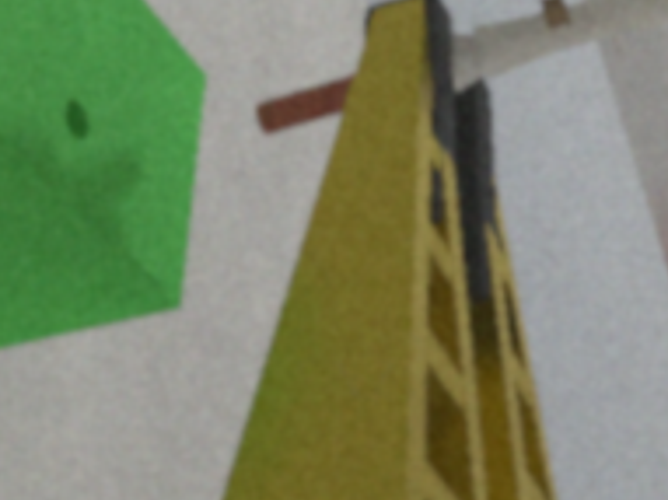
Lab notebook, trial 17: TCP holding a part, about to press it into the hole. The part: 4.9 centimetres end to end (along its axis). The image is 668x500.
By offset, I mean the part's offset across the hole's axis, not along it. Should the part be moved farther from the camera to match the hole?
No
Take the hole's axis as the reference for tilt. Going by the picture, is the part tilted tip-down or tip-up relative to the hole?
tip-down
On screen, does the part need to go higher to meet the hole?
Yes
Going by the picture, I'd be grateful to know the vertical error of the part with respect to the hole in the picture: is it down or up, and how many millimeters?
Down, 5.0 mm
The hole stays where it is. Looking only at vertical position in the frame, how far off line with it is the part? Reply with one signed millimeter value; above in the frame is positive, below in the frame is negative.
-5.0 mm
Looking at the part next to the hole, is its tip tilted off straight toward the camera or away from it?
Its tip is tilted off toward the camera.
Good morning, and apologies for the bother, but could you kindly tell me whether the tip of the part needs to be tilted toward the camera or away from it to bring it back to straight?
Away
